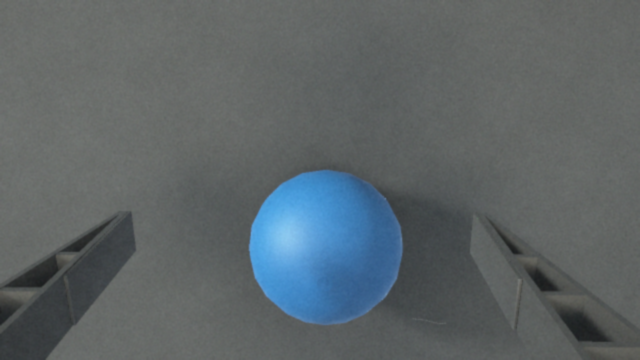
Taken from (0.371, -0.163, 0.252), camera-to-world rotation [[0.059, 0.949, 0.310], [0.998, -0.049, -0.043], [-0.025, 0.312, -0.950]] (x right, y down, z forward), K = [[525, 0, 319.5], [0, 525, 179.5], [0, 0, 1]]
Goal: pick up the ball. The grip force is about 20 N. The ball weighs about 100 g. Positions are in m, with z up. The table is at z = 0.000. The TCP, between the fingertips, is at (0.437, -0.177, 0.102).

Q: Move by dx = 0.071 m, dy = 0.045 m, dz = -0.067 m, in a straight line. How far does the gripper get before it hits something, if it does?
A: About 0.074 m

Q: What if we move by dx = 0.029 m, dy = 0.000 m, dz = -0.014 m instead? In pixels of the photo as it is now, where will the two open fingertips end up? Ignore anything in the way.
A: (162, 290) and (459, 293)

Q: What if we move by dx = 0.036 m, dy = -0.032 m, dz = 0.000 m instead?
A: (58, 332) and (370, 335)

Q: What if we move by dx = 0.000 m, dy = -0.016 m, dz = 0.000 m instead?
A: (82, 233) and (417, 234)

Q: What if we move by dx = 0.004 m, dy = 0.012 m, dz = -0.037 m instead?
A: (200, 200) and (477, 201)

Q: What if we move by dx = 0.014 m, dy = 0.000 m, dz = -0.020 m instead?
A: (160, 244) and (456, 245)

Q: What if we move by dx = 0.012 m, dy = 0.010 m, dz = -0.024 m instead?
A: (191, 232) and (482, 233)
